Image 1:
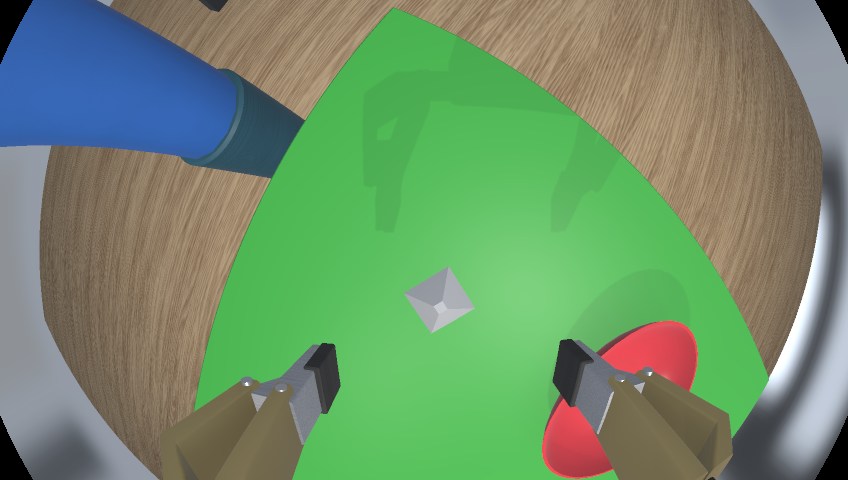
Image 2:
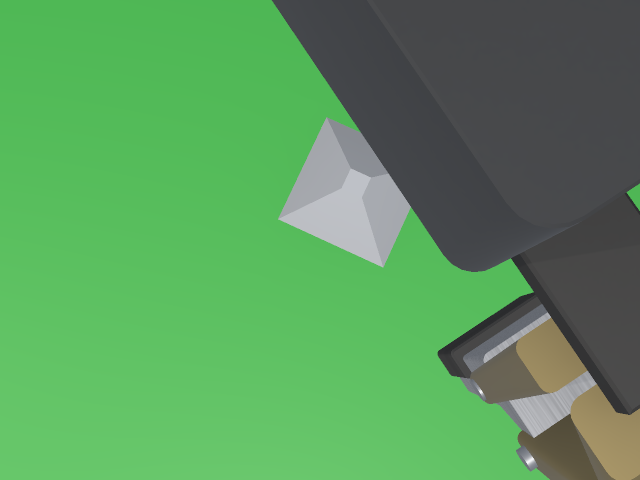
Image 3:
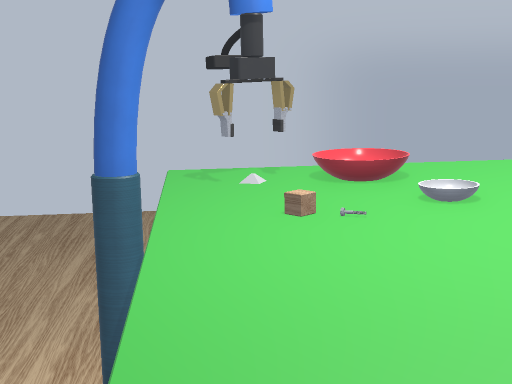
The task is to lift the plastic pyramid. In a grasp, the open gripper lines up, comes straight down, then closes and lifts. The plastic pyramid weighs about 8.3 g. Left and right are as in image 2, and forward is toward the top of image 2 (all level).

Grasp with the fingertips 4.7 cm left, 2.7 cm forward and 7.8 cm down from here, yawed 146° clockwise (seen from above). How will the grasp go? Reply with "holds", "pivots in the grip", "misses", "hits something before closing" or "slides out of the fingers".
hits something before closing
